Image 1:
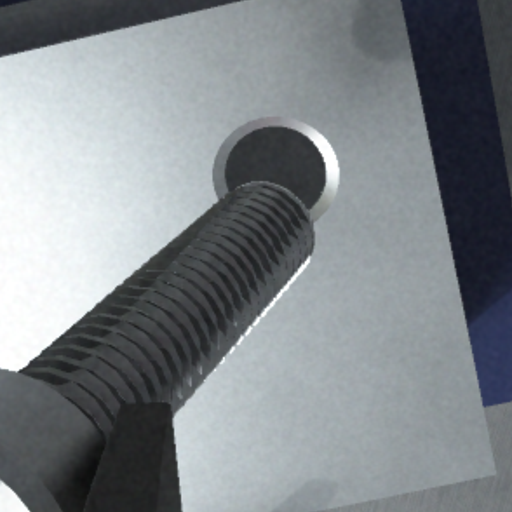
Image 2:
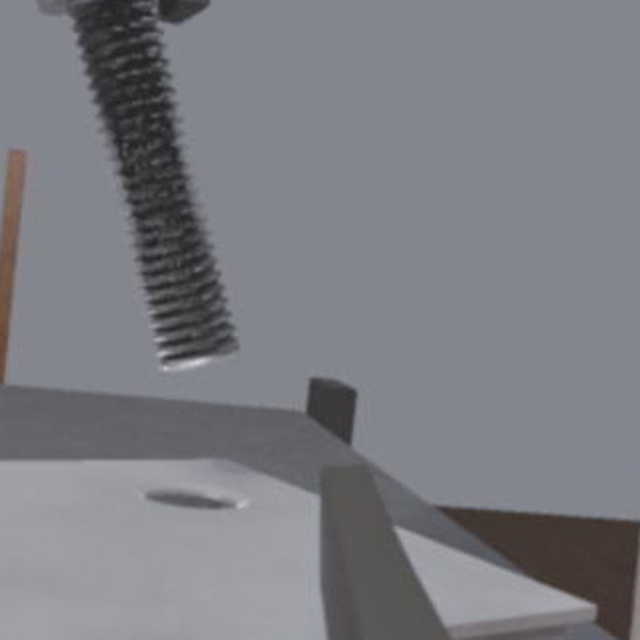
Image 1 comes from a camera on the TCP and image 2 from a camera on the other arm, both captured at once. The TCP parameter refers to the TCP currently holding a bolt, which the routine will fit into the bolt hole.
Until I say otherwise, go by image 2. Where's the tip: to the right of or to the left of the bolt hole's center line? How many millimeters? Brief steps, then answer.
Tip at (200,359), bolt hole at (191,494)
Gap along the axis ≈ 24.9 mm
Pushed straight in, it lands at (185,492)
Its miss has a component of 6.4 px to the left
Scale that way ≈ 5.43 px/mm
Offset = 6.4 / 5.43 = 1.2 mm
Final answer: Left, 1.2 mm
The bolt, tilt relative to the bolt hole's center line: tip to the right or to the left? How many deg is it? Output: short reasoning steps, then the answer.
Tip at (200,359)
50 mm back along its center line: (132,87)
If it were straight, that would be at (229,85)
The difference has a component of 95.1 px to the left
At about 5.62 px/mm, that's 95.1 / 5.62 = 16.9 mm
Its rear end leans asin(16.9 / 50) = 20° that way, so its tip points to the right
Final answer: Right, 20°
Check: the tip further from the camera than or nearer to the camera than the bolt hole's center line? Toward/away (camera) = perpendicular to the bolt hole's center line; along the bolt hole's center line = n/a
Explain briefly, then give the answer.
Image 2: tip at (200,359), bolt hole at (191,494)
Image 1: tip at (267,229), bolt hole at (275,176)
Let g be the gap along the axis, d the offset away from image 2's camera, and s the offset to the right in image 2
s ≈ -1.2 mm
In image 2 it looks 24.5 mm out along the axis: 0.98 g + 0.21 d = 24.5
In image 1 it looks 7.8 mm out along the axis: 0.36 g - 0.9 d + 0.24 s = 7.8
Solving: g = 24.8 mm, d = 0.9 mm
Final answer: Further
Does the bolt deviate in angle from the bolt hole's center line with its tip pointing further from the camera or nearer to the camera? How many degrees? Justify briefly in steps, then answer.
If it were straight, the bolt would be seen about 85° from end-on
It's seen about 80° from end-on
Its rear end leans 85 - 80 = 5° nearer to the camera, so its tip points further from the camera
Final answer: Further, 5°
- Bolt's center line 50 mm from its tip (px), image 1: (97,396)
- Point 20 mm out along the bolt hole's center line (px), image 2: (203,387)
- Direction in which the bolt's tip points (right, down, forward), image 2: [0.23, 0.96, 0.16]
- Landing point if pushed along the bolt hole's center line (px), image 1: (270,169)
